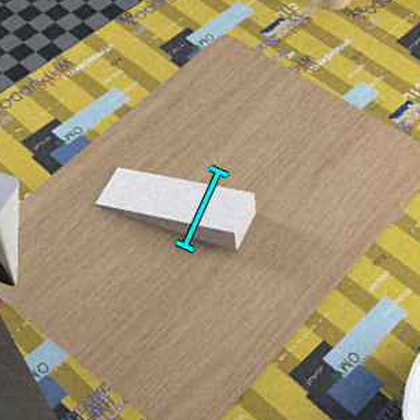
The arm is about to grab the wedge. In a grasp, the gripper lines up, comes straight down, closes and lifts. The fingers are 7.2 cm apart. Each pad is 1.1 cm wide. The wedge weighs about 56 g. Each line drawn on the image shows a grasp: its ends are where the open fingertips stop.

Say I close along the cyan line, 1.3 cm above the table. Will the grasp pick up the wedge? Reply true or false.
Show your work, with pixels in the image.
Open fingertips: (184, 246) and (218, 171)
Way in: clear.
The fingers overlap it by 0.6 cm from their tips.
Width at the pads: 3.7 cm
Once gripped, the pads press on it head-on.
Weight: about 56 g
Center of mass: (192, 208), 0.8 cm horizontally from the middle of where it's gripped
The pads can hold that.
Answer: true
